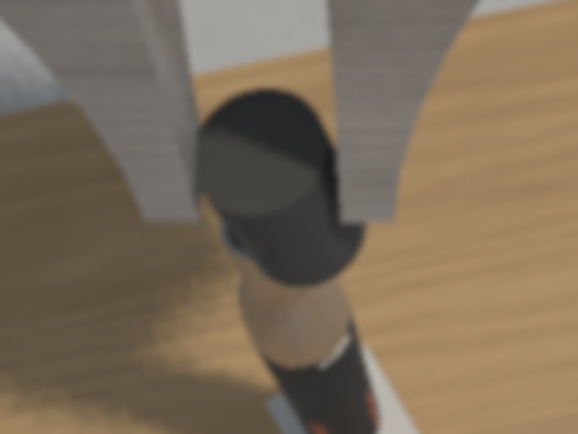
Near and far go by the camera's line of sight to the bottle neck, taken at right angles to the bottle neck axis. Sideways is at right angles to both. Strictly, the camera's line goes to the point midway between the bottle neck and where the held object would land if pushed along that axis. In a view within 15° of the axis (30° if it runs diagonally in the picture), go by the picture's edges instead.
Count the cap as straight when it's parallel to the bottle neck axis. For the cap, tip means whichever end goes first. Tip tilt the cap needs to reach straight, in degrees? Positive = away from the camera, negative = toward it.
+6°
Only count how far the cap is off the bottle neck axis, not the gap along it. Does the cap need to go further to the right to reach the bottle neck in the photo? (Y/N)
N
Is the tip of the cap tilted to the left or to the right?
The tip is tilted to the right.
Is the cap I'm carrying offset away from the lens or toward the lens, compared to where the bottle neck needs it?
It's offset toward the lens.
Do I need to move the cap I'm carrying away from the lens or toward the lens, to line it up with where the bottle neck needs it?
I need to move it away from the lens.
